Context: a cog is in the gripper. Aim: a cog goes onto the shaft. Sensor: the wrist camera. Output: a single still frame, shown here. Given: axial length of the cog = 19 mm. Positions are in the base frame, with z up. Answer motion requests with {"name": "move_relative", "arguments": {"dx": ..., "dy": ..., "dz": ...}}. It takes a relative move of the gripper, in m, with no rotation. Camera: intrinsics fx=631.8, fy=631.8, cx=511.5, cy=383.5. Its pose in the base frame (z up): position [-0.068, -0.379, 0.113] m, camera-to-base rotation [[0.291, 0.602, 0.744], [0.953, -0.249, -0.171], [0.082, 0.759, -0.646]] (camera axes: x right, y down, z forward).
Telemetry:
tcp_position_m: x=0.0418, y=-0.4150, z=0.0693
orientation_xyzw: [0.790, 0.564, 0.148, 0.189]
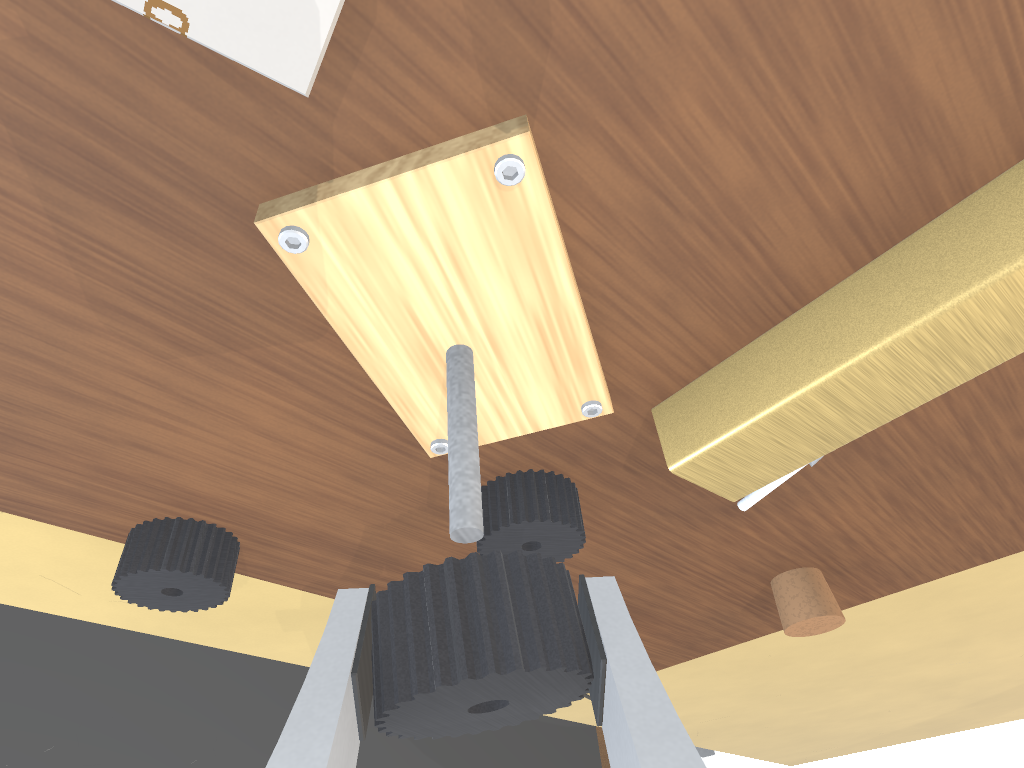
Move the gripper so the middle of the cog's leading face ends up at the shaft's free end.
{"name": "move_relative", "arguments": {"dx": -0.0005, "dy": -0.0004, "dz": -0.0122}}
